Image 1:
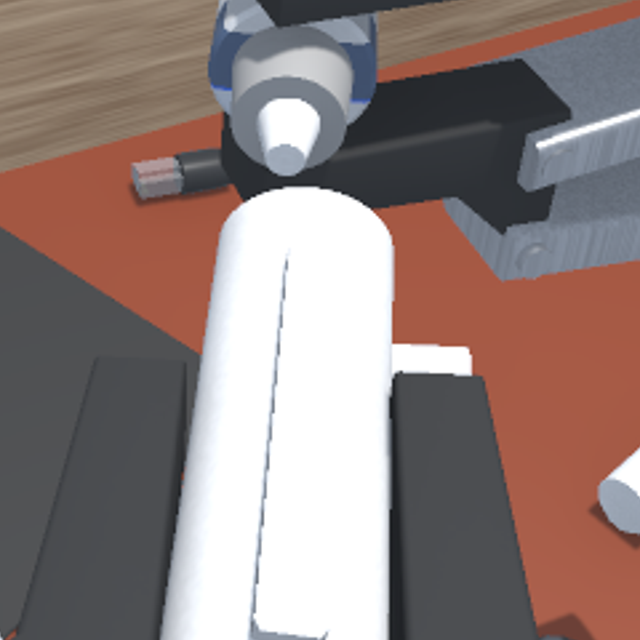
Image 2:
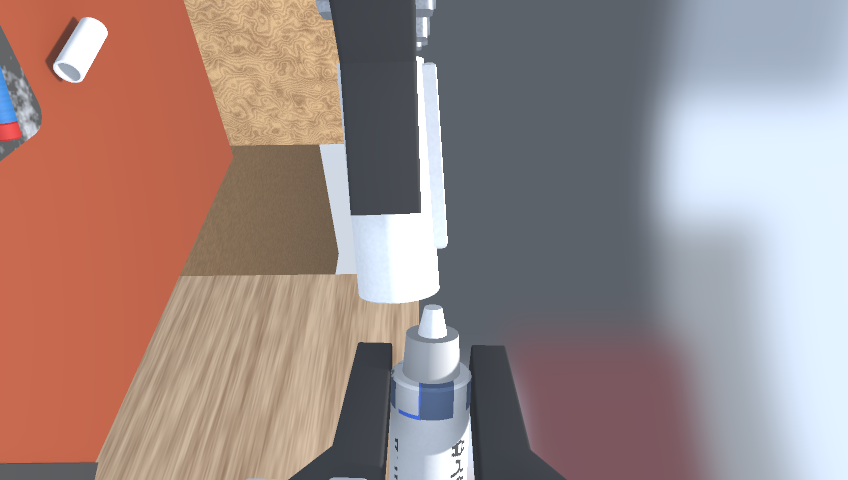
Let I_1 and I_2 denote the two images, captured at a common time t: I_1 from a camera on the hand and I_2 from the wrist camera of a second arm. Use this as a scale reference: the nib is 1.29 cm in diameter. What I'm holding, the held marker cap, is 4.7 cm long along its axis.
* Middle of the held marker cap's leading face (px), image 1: (306, 248)
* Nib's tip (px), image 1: (285, 160)
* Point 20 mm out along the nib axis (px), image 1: (273, 301)
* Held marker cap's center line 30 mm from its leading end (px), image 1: (284, 518)
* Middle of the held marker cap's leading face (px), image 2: (399, 291)
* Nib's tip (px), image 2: (433, 307)
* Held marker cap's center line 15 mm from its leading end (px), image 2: (393, 221)
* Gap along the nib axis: 4.2 mm
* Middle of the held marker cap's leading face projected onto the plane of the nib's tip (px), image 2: (398, 310)
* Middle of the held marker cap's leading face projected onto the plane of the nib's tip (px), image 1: (307, 221)
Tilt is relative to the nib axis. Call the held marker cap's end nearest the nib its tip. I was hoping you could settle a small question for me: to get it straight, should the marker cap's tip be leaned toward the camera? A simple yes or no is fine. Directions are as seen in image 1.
No
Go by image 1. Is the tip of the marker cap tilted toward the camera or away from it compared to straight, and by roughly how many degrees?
Toward the camera, 6°
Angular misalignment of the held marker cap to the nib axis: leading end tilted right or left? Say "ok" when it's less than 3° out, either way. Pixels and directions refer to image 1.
ok
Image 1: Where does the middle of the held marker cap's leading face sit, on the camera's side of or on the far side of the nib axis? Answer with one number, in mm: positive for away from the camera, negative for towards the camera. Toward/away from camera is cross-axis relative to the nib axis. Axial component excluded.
7.5
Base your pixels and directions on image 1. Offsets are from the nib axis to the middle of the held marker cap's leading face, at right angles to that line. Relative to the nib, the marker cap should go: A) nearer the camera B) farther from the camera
A
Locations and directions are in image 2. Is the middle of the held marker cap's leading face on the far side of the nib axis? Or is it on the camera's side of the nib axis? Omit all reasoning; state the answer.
Camera's side
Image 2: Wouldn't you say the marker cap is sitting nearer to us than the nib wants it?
Yes
